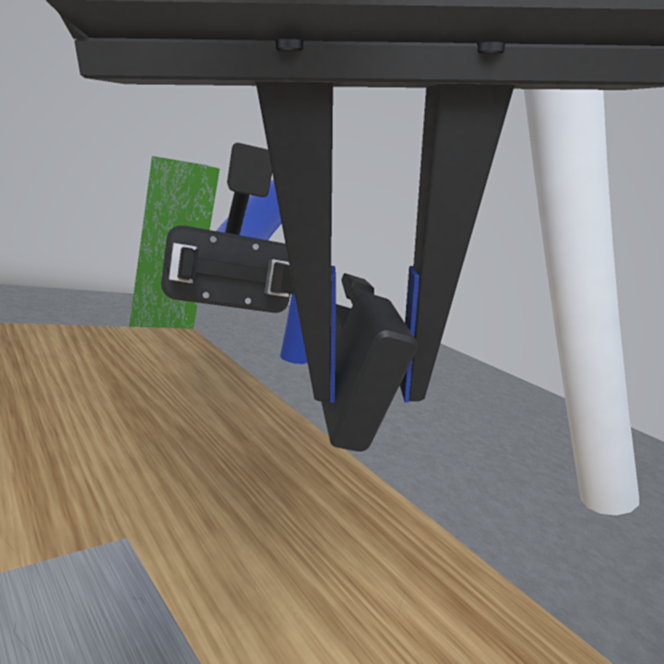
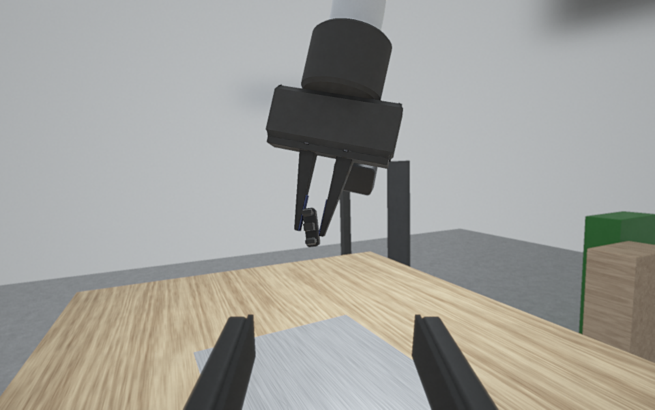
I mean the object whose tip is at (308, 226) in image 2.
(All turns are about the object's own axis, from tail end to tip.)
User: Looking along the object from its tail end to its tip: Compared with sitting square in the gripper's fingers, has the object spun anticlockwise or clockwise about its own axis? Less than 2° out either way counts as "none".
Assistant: Clockwise
